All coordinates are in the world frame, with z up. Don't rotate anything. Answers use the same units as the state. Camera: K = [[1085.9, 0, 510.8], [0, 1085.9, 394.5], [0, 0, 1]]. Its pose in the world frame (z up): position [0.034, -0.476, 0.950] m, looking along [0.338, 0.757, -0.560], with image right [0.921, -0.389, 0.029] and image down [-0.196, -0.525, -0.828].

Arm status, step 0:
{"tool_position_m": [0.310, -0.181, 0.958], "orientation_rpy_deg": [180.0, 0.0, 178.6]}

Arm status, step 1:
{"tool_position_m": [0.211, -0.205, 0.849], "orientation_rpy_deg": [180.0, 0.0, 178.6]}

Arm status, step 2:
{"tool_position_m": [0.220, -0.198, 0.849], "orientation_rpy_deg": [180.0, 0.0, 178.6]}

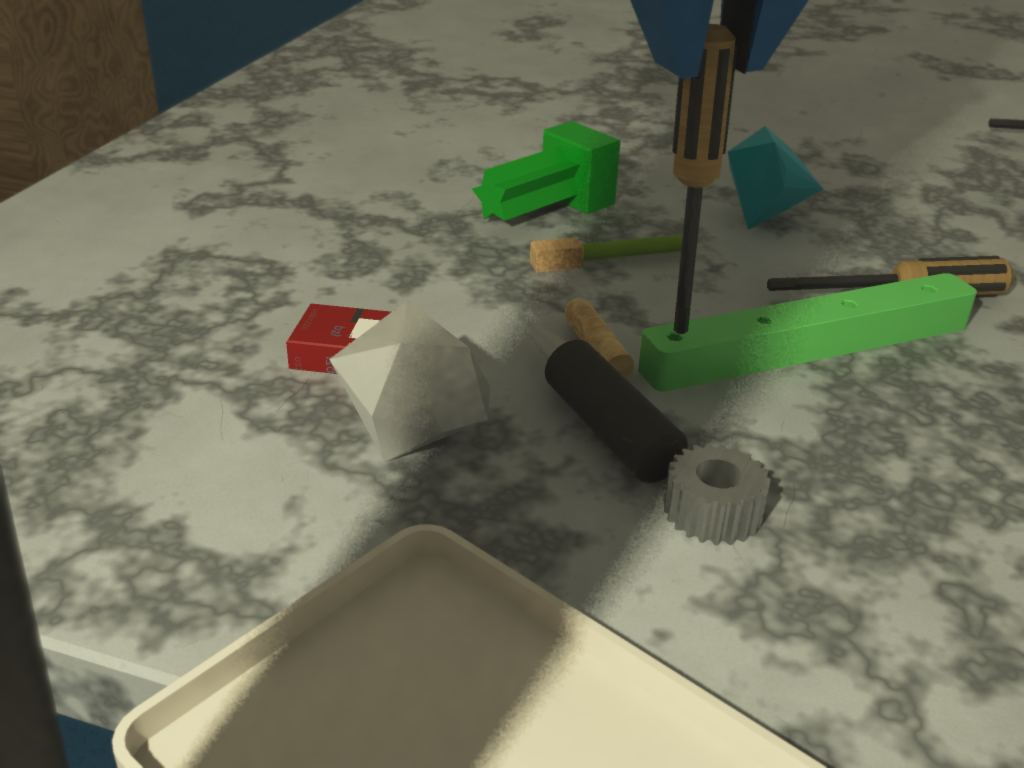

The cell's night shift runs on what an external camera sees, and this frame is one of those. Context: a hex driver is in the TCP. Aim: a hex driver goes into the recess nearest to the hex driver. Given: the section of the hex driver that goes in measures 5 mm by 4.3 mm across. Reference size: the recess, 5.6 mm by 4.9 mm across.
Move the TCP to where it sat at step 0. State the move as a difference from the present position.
[0.090, 0.017, 0.109]
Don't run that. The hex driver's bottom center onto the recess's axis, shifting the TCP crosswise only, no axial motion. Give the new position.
[0.221, -0.194, 0.849]
